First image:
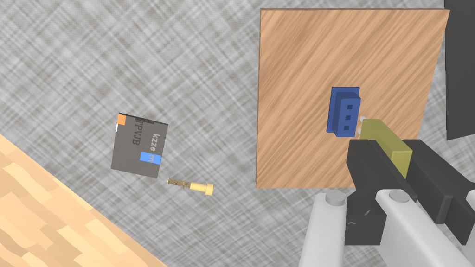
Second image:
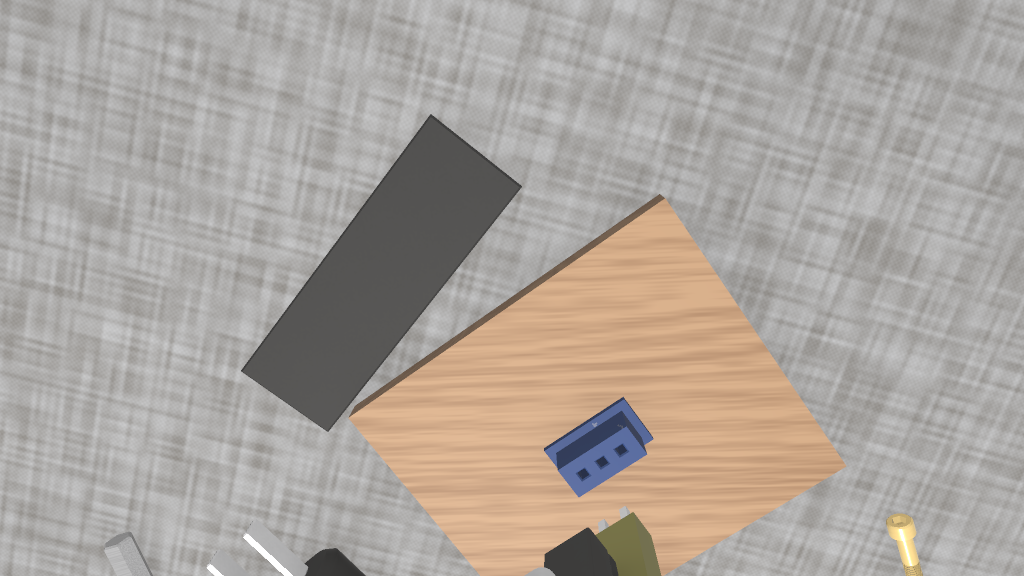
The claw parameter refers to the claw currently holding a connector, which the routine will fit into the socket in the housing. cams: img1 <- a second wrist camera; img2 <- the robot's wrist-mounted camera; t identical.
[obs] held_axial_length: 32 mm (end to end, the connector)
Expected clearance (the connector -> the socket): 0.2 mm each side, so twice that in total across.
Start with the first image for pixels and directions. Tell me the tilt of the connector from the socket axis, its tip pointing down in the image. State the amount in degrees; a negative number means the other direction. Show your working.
Tip at [360, 130]
10 mm back along its center line: [369, 141]
If it were straight, that would be at [369, 142]
The difference has a component of 0.2 px up in the image
At about 2.48 px/mm, that's 0.2 / 2.48 = 0.1 mm
Its tail end leans asin(0.1 / 10) = 1° that way, so its tip points down in the image
Answer: +1
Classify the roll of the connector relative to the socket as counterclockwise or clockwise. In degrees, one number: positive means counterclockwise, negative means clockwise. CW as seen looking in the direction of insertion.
0
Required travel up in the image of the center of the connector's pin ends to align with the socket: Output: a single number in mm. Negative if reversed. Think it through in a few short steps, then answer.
Tip at [360, 130], socket at [348, 118]
Gap along the axis ≈ 19.0 mm
Pushed straight in, it lands at [345, 111]
Its miss has a component of 7.0 px up in the image
Scale that way ≈ 2.11 px/mm
Offset = 7.0 / 2.11 = 3.3 mm
Answer: -3.3
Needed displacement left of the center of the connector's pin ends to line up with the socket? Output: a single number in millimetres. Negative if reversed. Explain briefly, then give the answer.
Tip at [360, 130], socket at [348, 118]
Gap along the axis ≈ 19.0 mm
Pushed straight in, it lands at [345, 111]
Its miss has a component of 4.1 px left
Scale that way ≈ 2.26 px/mm
Offset = 4.1 / 2.26 = 1.8 mm
Answer: -1.8
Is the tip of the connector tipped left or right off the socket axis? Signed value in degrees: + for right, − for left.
-1
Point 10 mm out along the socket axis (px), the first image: [355, 127]
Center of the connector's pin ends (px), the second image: [603, 523]
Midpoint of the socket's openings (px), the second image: [602, 462]
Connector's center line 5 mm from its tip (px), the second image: [605, 537]
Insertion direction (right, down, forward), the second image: [0.02, -0.25, 0.97]
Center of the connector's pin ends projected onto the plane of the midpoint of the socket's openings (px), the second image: [594, 476]
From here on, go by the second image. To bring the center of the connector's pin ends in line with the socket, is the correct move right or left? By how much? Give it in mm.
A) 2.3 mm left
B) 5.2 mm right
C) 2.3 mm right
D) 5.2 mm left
C
